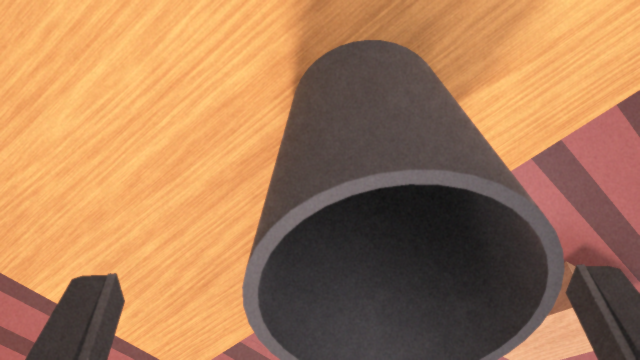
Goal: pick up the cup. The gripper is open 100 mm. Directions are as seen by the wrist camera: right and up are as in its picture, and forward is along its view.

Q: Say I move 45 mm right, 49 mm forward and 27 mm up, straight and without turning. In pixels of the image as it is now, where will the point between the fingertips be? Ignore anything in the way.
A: [486, 167]

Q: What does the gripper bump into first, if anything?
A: The cup
